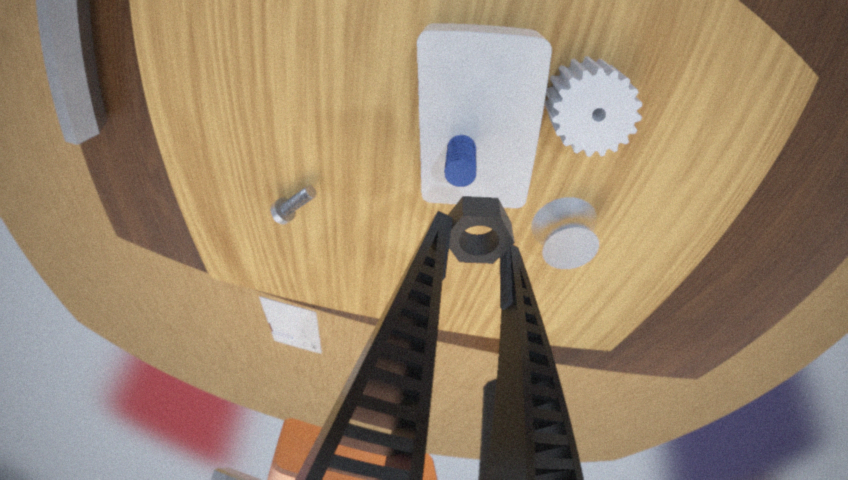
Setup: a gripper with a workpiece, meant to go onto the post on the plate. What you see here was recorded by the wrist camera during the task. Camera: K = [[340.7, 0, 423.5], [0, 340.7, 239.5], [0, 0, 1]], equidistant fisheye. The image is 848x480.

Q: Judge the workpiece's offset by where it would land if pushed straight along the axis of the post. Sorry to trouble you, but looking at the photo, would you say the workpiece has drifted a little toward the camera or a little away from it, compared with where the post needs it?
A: away
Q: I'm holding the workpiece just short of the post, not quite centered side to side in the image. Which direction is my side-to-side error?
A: Rightward.
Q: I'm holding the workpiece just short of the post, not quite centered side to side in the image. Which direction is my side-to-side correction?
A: Leftward.
